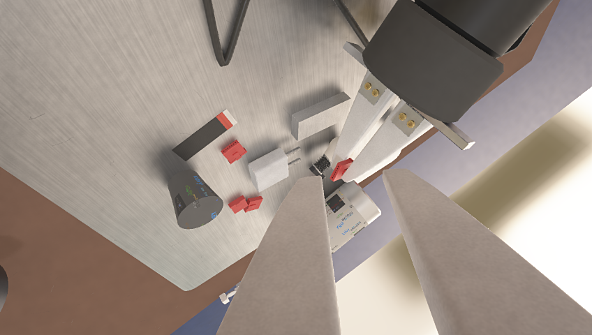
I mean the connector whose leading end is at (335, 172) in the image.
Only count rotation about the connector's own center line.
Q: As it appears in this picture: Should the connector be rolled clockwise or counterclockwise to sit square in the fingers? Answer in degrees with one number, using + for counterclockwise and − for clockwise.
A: -6.5
